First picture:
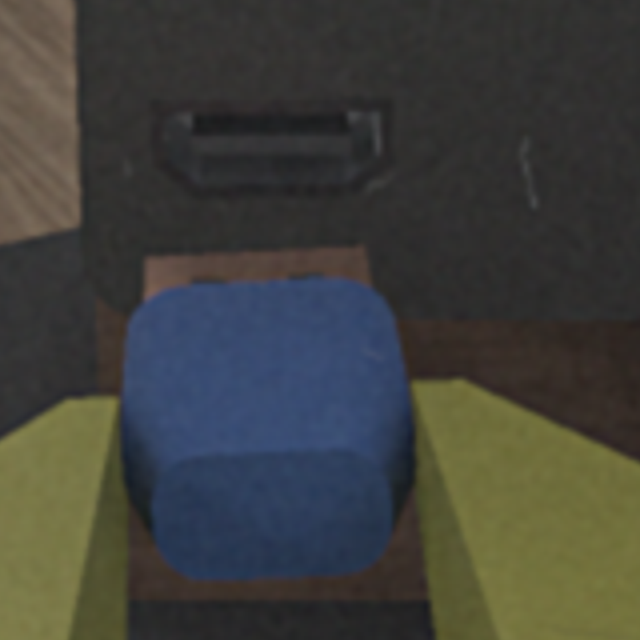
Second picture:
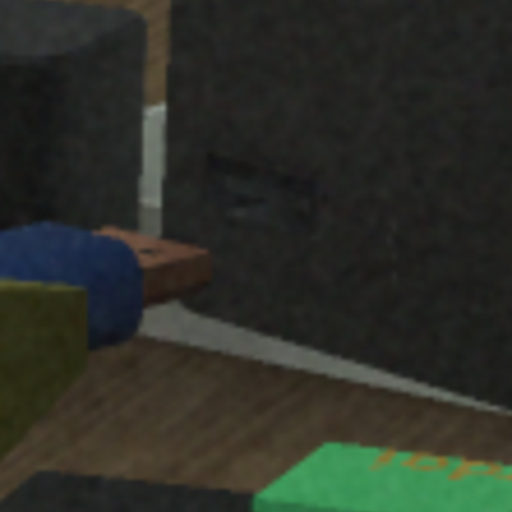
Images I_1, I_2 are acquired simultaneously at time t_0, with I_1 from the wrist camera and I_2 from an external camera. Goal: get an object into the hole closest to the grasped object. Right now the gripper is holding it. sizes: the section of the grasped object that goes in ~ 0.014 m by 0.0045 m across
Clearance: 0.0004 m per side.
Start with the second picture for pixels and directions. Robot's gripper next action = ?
Twist the object 3 degrees clockwise, as seen from its rear end. Shift the object 3.9 mm toward the top of the picture and 3.0 mm toward the viewer. Then push it straight in.

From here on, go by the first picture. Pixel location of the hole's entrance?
[272, 149]

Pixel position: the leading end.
[257, 282]

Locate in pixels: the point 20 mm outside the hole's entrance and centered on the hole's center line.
[284, 279]

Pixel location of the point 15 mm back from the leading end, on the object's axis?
[264, 401]

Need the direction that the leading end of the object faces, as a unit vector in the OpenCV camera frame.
[0.03, -0.24, 0.97]

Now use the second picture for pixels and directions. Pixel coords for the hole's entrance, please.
[261, 195]

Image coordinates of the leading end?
[161, 262]

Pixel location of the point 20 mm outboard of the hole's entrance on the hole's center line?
[99, 233]

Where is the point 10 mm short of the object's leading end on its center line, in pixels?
[79, 283]

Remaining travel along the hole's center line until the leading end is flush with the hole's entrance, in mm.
10.9 mm

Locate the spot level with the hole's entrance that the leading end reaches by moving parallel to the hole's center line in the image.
[248, 241]

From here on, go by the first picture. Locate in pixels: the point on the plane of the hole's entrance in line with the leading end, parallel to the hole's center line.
[252, 211]
